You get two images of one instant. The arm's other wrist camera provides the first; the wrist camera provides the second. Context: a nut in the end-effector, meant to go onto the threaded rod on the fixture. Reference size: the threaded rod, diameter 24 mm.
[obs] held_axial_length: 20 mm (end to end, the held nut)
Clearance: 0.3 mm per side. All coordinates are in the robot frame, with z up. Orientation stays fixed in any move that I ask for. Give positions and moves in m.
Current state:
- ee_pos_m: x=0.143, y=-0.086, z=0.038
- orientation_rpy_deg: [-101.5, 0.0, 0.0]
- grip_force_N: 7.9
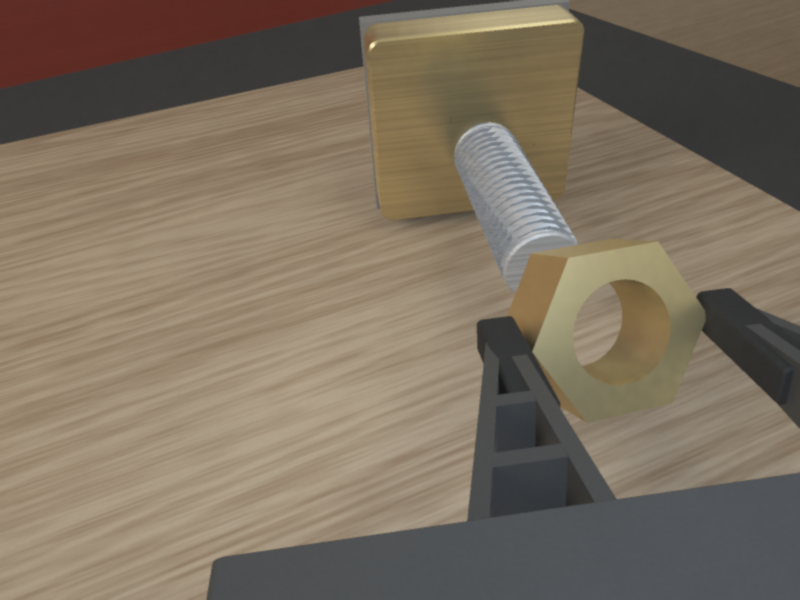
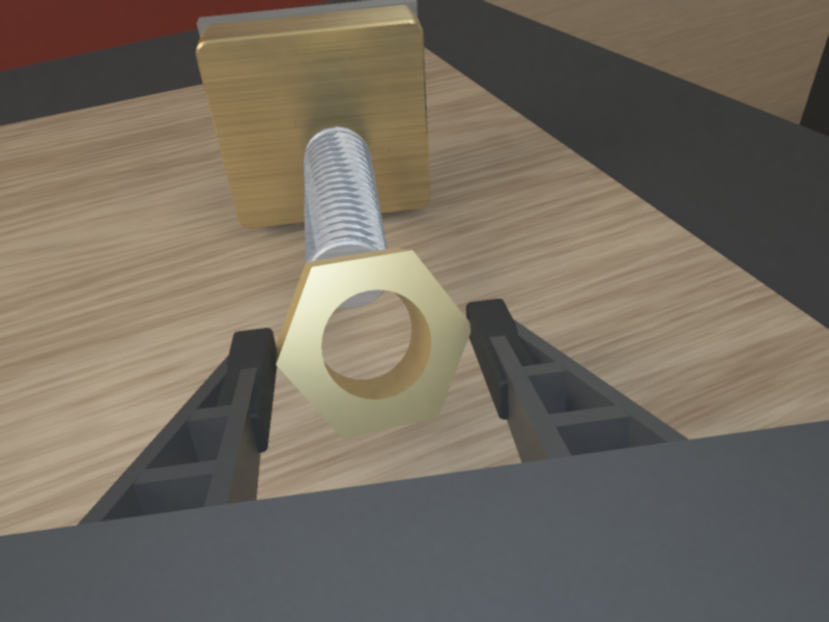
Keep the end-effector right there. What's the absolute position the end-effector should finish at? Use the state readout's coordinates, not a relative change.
x=0.143, y=-0.086, z=0.038
